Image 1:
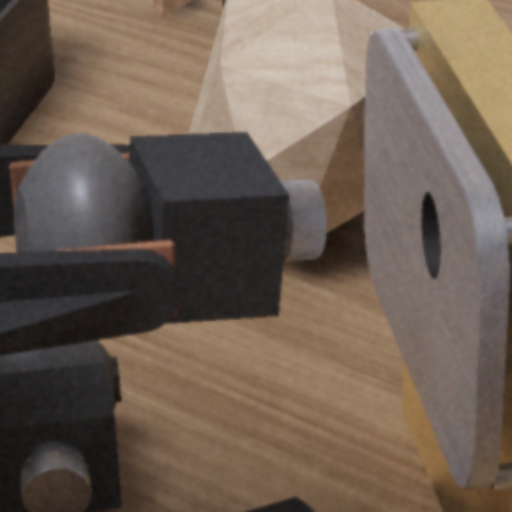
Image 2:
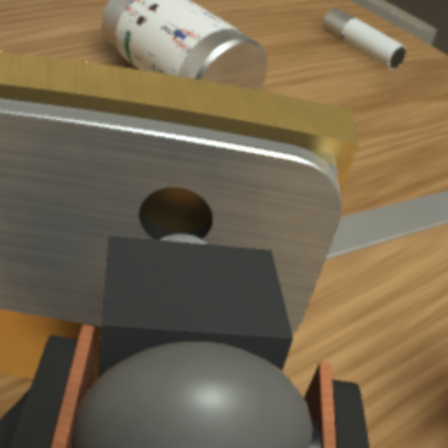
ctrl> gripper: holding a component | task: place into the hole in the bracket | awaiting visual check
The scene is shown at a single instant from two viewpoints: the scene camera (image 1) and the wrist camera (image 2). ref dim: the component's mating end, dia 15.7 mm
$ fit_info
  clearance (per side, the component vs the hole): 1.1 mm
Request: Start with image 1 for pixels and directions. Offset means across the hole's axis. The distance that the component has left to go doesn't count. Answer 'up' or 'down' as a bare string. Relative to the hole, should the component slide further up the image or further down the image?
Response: down
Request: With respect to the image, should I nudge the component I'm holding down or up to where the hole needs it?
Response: down
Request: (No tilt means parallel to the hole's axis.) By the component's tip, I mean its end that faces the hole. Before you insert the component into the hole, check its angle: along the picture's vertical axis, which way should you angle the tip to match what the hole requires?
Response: Up
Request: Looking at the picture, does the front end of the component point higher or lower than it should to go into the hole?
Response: lower
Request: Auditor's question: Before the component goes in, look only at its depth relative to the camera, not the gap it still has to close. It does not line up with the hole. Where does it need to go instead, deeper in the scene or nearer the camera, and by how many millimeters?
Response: Deeper in the scene, 5 mm
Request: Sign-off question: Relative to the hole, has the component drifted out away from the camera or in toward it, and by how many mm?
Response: In toward the camera, 5 mm
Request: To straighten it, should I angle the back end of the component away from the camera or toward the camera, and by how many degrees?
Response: Away from the camera, 9 degrees
